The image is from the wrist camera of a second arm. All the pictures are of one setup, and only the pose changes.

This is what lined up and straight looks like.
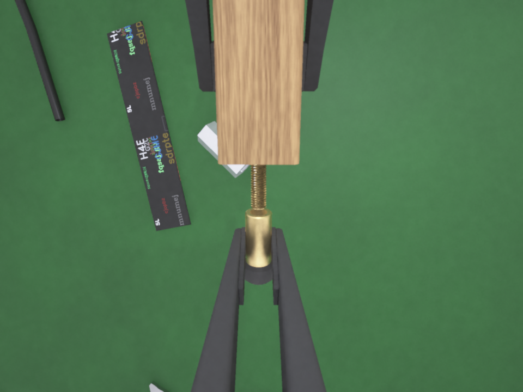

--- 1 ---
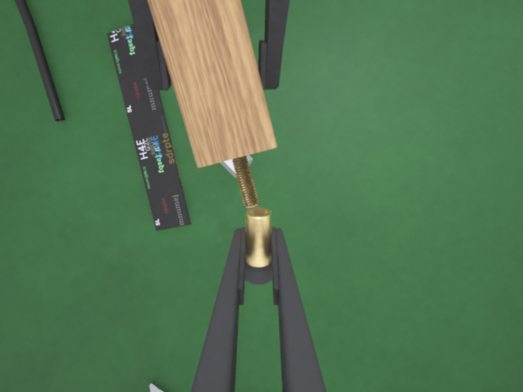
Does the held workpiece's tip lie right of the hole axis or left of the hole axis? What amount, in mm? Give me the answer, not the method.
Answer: 3 mm left

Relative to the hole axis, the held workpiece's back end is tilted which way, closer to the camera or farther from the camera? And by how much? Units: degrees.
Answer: 4° farther
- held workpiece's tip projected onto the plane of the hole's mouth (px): (252, 214)

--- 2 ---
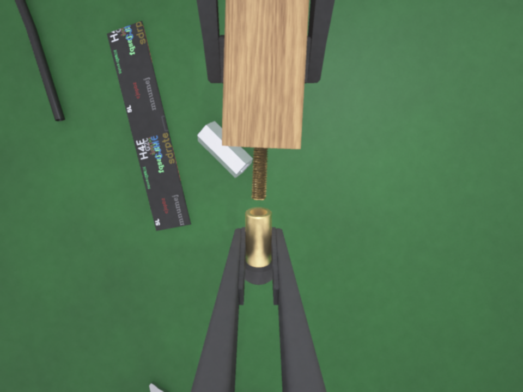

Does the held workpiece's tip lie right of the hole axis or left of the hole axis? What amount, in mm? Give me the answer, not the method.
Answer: 0 mm

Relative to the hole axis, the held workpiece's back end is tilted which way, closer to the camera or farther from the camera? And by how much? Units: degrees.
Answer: 8° farther
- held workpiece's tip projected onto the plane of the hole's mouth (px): (258, 210)
